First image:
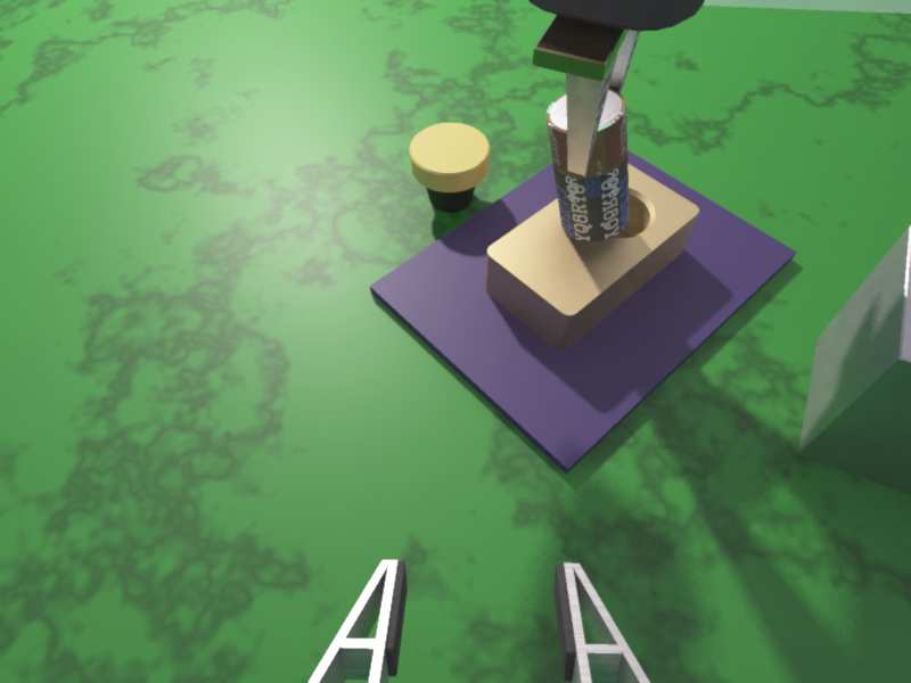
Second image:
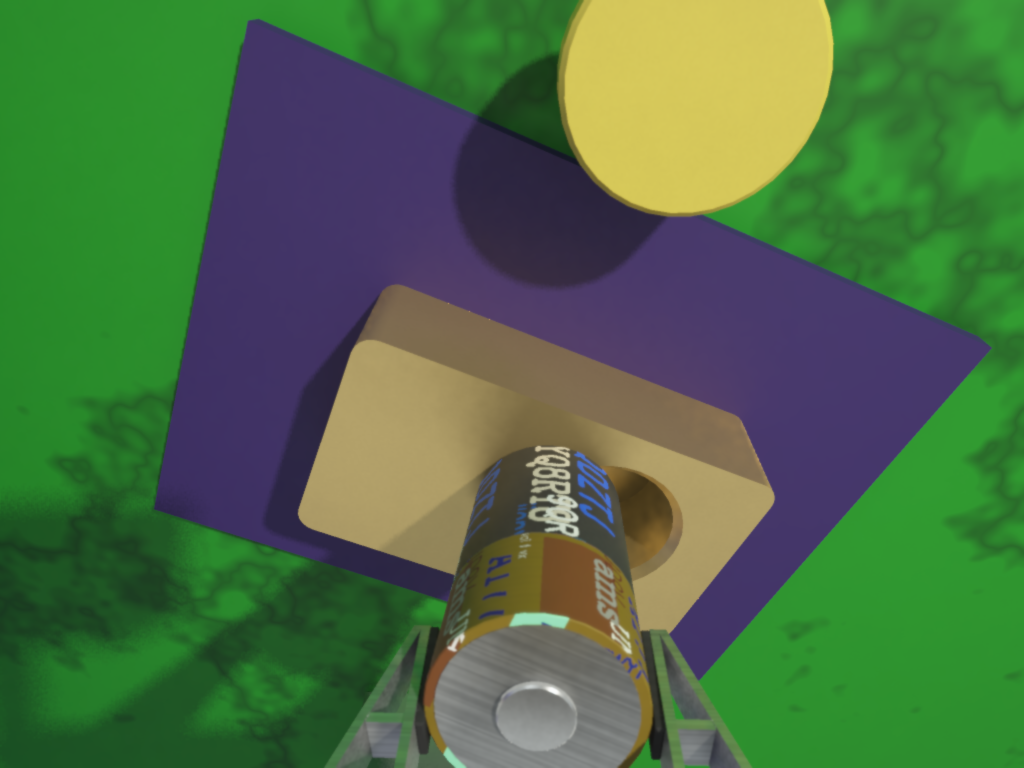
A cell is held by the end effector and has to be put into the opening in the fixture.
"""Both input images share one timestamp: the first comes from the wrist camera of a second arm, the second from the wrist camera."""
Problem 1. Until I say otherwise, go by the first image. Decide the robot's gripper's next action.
Tilt the cell's rear end 13° right, pivoting on its tip. Move the cell 9.9 mm right and 12.2 mm farther from the camera. Then push it straight in.
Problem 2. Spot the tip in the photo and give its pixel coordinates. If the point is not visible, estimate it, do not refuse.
[594, 218]
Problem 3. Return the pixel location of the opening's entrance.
[617, 210]
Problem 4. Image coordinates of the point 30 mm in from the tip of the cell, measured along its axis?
[590, 168]
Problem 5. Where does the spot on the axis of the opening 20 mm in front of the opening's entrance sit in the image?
[625, 180]
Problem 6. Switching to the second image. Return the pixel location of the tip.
[546, 512]
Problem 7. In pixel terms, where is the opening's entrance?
[602, 529]
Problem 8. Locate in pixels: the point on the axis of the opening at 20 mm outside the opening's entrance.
[609, 594]
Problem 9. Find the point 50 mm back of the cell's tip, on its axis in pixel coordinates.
[539, 661]
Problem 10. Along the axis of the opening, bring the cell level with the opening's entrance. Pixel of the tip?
[546, 501]
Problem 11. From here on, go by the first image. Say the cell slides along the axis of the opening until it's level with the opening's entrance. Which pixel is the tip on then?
[593, 223]
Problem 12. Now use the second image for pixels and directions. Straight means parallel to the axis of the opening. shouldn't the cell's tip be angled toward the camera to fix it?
yes
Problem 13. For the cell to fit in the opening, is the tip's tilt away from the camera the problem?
Yes
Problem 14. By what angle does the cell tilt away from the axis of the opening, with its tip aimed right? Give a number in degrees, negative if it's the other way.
1
